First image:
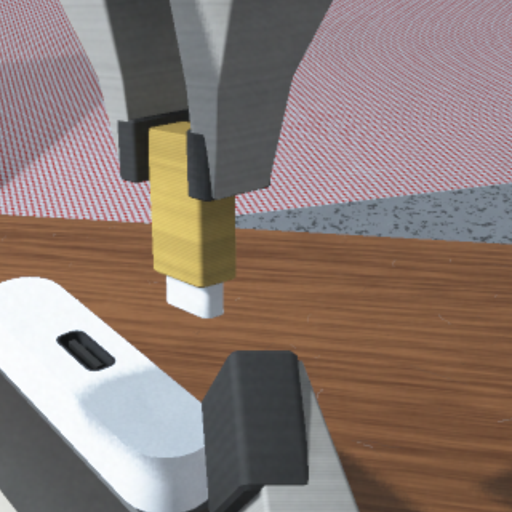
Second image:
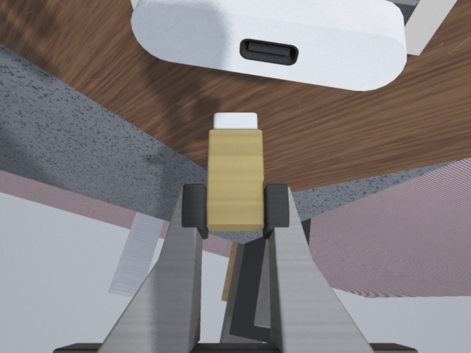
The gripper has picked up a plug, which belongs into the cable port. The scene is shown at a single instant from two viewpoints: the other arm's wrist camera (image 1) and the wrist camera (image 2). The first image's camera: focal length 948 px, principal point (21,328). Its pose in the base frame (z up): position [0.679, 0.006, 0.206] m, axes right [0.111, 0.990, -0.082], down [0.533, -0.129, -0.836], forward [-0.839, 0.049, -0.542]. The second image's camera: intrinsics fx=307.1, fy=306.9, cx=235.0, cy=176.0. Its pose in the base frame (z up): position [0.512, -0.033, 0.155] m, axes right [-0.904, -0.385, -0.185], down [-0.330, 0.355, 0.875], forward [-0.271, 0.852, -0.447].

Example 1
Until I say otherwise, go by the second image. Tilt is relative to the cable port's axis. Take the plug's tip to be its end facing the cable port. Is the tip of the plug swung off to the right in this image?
No.
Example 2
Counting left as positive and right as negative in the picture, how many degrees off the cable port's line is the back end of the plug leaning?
-11°
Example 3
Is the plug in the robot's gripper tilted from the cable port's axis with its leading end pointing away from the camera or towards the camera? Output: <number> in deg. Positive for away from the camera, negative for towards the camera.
-4
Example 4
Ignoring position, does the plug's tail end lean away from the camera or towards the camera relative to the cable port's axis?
away
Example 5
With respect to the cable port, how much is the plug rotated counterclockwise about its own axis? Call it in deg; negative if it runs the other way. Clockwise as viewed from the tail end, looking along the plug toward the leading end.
1
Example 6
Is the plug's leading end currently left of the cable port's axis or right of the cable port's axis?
left
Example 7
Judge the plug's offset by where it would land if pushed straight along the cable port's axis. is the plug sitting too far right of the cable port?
no
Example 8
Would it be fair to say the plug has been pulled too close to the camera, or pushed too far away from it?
pushed
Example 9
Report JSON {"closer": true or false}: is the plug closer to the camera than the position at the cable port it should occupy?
{"closer": false}
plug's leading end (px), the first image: (195,308)
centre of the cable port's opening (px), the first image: (85,350)
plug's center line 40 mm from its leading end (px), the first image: (190,144)
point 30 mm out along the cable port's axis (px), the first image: (79,241)
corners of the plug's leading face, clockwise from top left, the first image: (164,302), (184,296), (226,314), (206,320)
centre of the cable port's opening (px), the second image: (268,52)
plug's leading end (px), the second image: (235,116)
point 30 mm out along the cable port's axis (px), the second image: (253,127)
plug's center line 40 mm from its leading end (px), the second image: (235,217)
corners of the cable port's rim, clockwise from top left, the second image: (242,39), (297,47), (293,64), (241,56)
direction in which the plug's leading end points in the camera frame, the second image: [0.00, -0.93, 0.37]
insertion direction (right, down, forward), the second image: [0.18, -0.87, 0.45]
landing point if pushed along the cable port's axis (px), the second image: (238,102)
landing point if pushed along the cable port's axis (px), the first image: (194,332)
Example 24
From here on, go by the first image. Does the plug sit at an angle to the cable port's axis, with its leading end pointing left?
no
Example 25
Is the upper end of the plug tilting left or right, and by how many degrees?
Left, 2 degrees
